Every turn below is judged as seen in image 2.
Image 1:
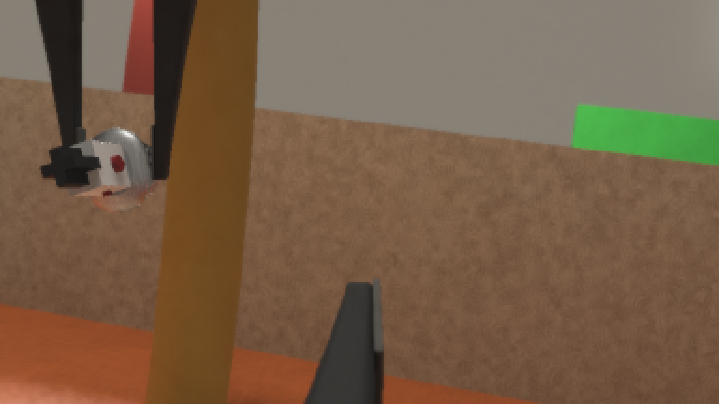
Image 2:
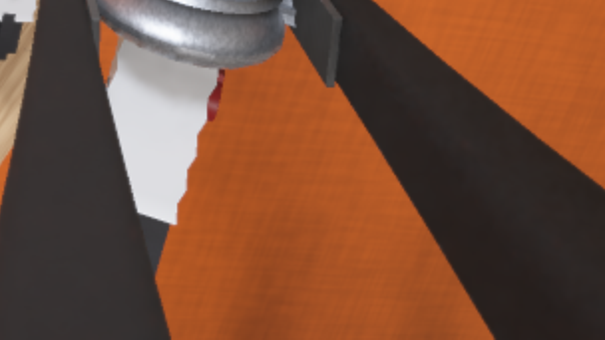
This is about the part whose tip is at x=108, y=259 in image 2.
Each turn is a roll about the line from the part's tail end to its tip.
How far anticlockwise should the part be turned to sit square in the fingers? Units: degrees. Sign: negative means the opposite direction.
15
